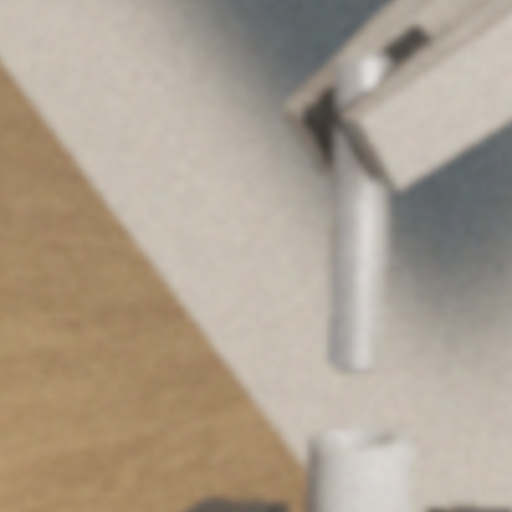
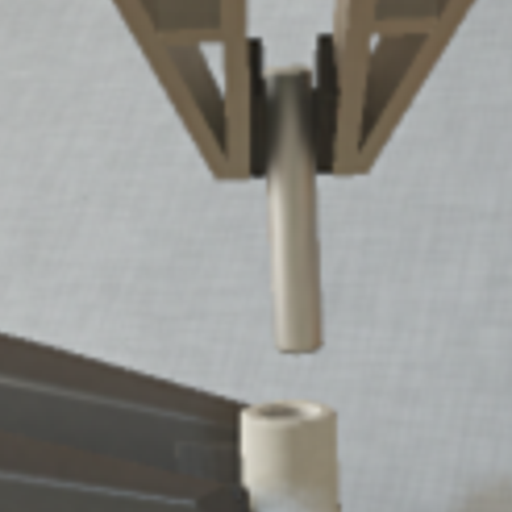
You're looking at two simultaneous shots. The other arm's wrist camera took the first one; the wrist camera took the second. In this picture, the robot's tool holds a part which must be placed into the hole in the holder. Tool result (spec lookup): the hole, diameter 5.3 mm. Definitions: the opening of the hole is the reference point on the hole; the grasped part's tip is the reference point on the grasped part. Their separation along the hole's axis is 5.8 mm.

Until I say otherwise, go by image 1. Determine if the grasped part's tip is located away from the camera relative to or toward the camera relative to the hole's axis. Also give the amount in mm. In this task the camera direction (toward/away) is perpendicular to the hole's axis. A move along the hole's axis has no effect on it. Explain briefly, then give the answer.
Image 1: tip at (354, 370), hole at (359, 437)
Image 2: tip at (299, 350), hole at (288, 410)
Let g be the gap along the axis, d the offset away from image 1's camera, and s the offset to the right in image 1
s ≈ -0.6 mm
In image 1 it looks 5.9 mm out along the axis: 0.97 g + 0.25 d = 5.9
In image 2 it looks 1.3 mm across the axis (right is positive): 0.89 d - 0.46 s = 1.3
Solving: g = 5.8 mm, d = 1.2 mm
Final answer: 1.2 mm away
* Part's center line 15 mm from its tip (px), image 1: (359, 201)
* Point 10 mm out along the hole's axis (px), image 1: (362, 326)
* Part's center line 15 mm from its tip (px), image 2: (292, 197)
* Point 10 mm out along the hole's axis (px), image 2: (283, 309)
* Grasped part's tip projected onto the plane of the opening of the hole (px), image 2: (301, 410)
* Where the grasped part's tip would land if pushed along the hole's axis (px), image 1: (352, 433)
